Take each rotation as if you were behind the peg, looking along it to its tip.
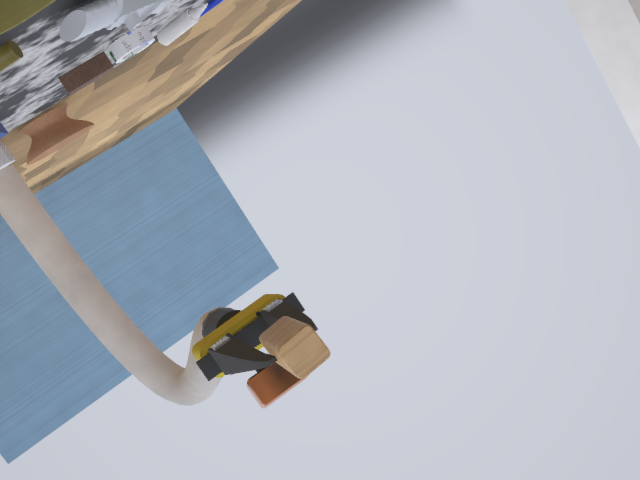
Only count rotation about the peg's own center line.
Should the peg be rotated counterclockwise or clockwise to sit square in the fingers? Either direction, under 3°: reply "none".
Counterclockwise

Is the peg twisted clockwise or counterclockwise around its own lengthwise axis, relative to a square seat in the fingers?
Clockwise
